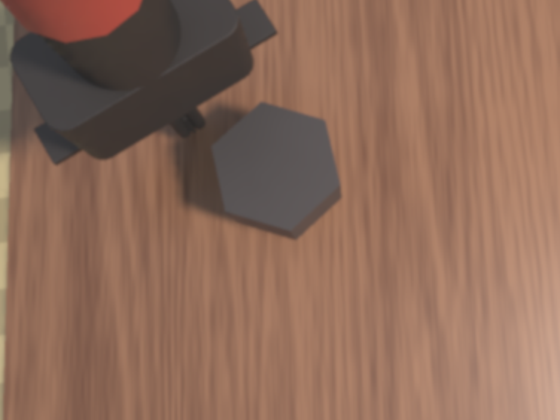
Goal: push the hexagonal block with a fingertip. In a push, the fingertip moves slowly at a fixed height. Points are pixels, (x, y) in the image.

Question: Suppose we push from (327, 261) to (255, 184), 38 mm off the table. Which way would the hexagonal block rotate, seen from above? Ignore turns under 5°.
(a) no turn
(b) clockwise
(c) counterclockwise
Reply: b
